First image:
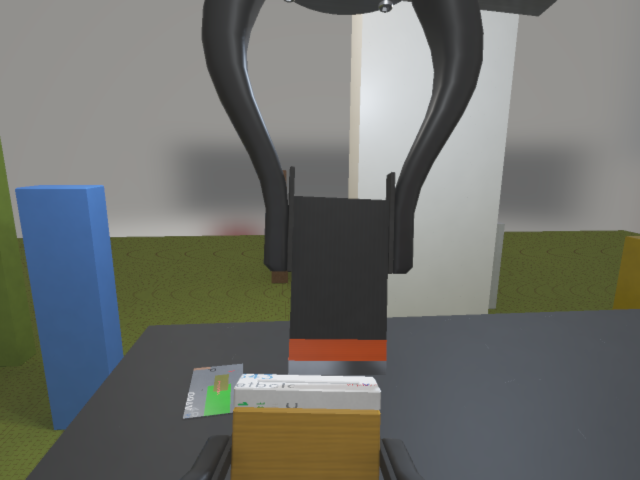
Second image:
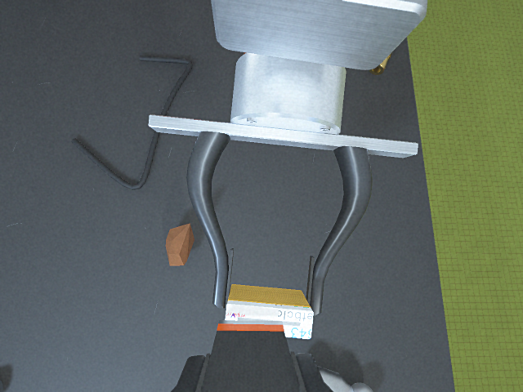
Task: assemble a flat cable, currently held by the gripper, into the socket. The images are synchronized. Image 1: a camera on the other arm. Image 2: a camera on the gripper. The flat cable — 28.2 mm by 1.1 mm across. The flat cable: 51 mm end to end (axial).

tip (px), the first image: [337, 374]
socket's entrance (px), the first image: [307, 381]
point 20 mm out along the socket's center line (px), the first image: [310, 311]
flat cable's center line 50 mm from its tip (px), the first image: [341, 201]
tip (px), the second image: [250, 321]
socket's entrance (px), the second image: [269, 321]
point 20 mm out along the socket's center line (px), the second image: [272, 342]
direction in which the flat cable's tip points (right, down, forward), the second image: [-0.03, 0.00, 1.00]
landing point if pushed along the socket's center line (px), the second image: [250, 319]
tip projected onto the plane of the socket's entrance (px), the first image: [337, 382]

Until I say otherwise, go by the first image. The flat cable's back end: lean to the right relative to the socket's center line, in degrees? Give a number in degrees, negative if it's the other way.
0

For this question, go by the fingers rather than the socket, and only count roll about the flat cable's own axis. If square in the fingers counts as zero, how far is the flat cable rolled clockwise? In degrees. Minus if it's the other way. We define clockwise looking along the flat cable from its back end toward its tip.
+2

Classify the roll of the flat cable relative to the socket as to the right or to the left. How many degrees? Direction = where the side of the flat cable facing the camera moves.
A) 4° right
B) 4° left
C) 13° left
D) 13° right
A

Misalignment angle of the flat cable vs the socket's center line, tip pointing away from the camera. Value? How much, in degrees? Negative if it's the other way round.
0

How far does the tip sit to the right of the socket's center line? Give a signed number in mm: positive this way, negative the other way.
+8.4
